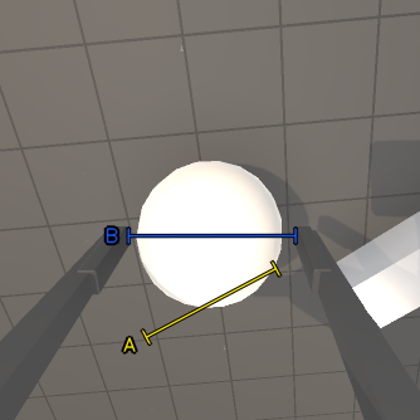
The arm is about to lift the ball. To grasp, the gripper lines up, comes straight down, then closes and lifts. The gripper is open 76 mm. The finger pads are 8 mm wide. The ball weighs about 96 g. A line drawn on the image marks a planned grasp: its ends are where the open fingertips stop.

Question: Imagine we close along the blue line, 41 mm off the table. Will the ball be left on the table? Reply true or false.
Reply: false
